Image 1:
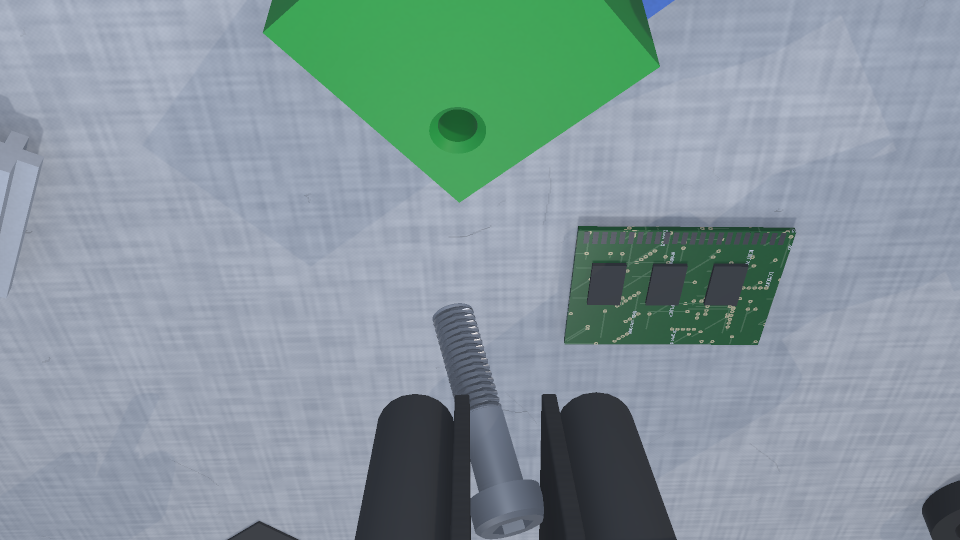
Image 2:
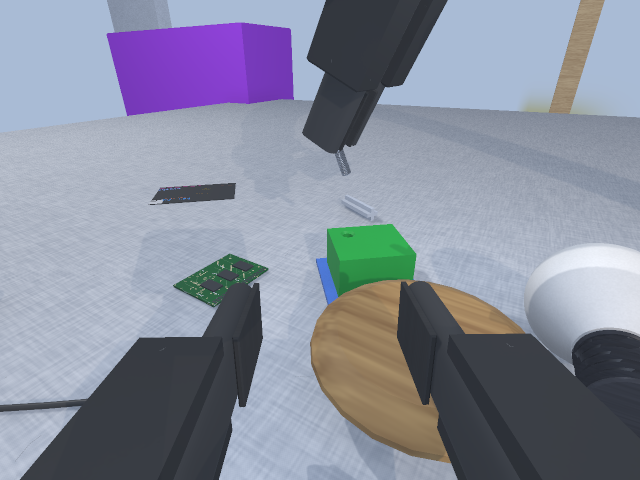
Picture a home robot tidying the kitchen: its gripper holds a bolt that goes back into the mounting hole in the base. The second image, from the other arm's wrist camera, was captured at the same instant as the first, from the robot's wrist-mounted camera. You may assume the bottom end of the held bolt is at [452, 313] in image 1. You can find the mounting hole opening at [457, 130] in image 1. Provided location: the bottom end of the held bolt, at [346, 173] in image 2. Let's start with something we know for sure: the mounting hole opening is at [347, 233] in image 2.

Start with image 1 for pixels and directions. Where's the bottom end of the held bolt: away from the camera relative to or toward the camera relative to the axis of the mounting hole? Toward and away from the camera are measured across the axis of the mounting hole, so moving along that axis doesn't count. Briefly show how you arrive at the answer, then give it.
Image 1: tip at [452, 313], mounting hole at [457, 130]
Image 2: tip at [346, 173], mounting hole at [347, 233]
Let g be the gap along the axis, d the offset away from image 1's camera, and s the offset to the right in image 1
s ≈ -0.6 mm
In image 1 it looks 25.1 mm out along the axis: 0.59 g + 0.81 d = 25.1
In image 2 it looks 35.9 mm out along the axis: 0.9 g + 0.21 d - 0.39 s = 35.9
Solving: g = 39.0 mm, d = 2.6 mm
Answer: Away
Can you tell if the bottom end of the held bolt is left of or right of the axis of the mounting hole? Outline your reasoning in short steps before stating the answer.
Tip at [452, 313], mounting hole at [457, 130]
Gap along the axis ≈ 39.1 mm
Pushed straight in, it lands at [453, 143]
Its miss has a component of 3.8 px left
Scale that way ≈ 5.99 px/mm
Offset = 3.8 / 5.99 = 0.6 mm
Answer: Left
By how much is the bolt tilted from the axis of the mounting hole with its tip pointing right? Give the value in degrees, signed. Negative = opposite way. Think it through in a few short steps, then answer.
Tip at [452, 313]
30 mm back along its center line: [511, 521]
If it were straight, that would be at [450, 501]
The difference has a component of 62.3 px right
At about 8.33 px/mm, that's 62.3 / 8.33 = 7.5 mm
Its tail end leans asin(7.5 / 30) = 14° that way, so its tip points left
Answer: -14
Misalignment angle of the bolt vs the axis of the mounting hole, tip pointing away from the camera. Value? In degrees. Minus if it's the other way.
-15
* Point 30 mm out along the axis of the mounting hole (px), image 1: [457, 254]
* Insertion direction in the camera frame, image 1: [-0.01, -0.70, 0.71]
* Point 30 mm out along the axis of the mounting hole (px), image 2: [349, 189]
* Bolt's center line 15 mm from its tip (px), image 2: [338, 150]
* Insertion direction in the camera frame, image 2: [0.01, 0.89, 0.46]
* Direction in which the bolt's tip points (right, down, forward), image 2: [0.35, 0.80, 0.49]
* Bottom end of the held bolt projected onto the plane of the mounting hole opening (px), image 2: [344, 232]
